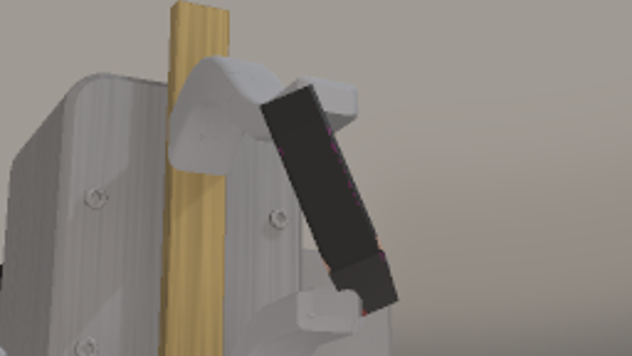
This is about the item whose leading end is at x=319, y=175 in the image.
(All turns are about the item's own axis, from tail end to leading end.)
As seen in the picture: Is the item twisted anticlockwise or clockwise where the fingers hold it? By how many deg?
Anticlockwise, 21 deg
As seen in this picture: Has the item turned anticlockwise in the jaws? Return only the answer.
Yes
